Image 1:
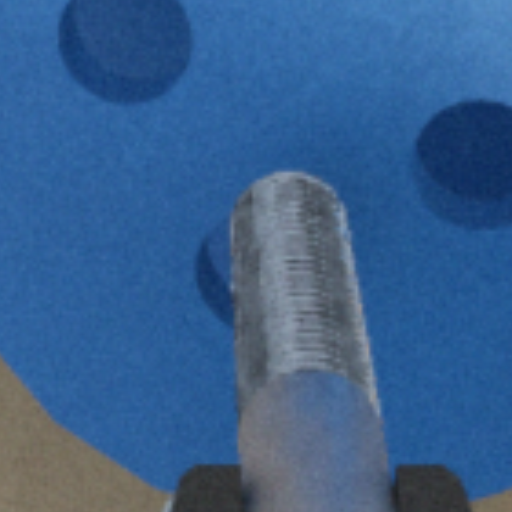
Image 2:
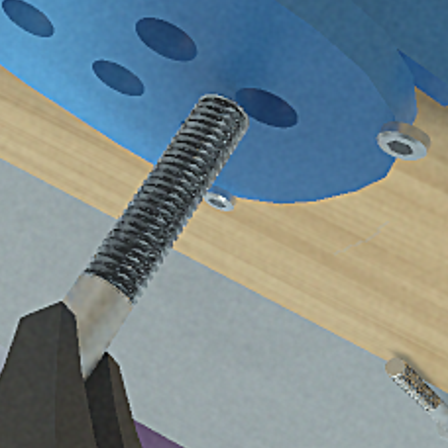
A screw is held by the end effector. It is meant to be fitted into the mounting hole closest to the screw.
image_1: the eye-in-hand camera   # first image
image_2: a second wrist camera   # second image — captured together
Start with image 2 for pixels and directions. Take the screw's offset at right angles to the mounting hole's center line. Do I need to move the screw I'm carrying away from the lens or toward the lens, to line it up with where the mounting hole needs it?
I need to move it toward the lens.
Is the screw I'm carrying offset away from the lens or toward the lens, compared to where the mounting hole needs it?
It's offset away from the lens.
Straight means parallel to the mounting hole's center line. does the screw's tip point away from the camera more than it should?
yes
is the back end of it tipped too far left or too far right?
left
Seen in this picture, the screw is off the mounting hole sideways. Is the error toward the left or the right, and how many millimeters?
Toward the left, 3.5 mm
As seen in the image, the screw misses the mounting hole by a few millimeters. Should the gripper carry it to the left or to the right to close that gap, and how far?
To the right, 3.5 mm
